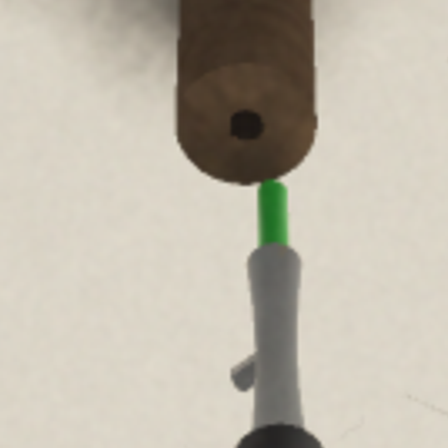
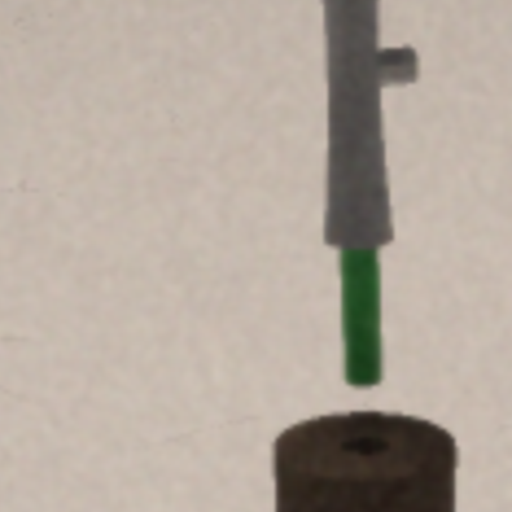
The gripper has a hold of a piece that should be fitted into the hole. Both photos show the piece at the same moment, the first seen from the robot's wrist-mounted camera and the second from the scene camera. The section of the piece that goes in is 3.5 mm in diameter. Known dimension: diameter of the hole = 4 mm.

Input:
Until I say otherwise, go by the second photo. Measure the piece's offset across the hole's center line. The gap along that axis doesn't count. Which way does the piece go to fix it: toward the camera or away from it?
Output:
Toward the camera, 7 mm.
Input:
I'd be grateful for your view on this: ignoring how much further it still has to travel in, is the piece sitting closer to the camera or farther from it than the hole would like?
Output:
farther
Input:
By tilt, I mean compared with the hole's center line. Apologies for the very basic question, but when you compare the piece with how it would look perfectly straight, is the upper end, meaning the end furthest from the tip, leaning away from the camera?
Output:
No
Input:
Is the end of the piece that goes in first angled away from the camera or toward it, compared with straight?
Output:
away
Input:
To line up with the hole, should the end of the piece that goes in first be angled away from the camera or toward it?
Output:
toward
